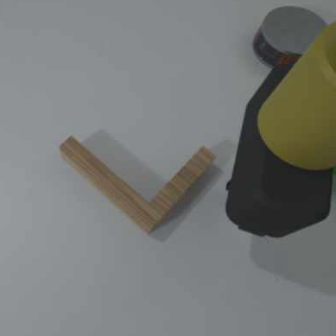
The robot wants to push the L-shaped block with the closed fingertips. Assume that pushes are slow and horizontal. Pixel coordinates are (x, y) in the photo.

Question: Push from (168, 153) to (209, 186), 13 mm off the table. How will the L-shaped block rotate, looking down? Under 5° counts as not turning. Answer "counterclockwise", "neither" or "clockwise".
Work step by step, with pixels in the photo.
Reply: In the photo, it goes mostly right.
The center of mass is at (137, 184).
The push's line passes above the center of mass.
Pushing right, above the center of mass, turns it clockwise.
Answer: clockwise
